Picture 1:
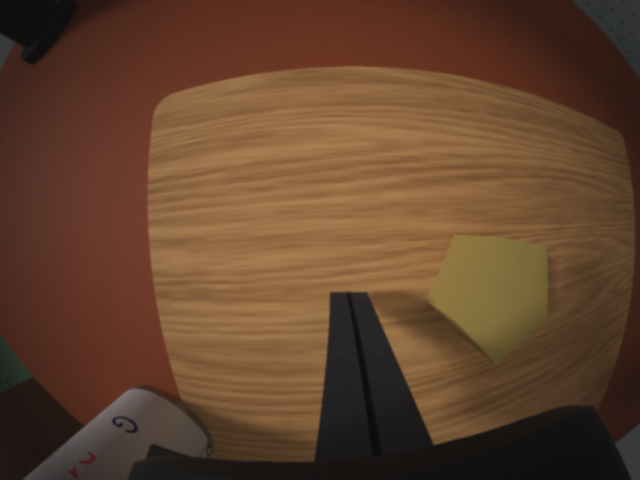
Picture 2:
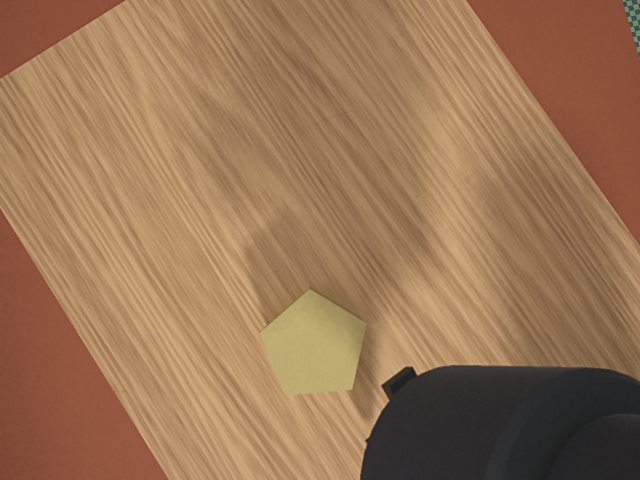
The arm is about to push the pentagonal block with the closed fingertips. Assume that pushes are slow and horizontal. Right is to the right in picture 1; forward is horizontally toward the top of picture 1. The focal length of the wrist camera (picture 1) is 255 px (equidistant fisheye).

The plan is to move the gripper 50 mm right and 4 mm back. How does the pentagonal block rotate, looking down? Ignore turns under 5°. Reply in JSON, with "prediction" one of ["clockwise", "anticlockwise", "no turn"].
{"prediction": "anticlockwise"}

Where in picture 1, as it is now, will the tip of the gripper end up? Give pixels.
(464, 299)
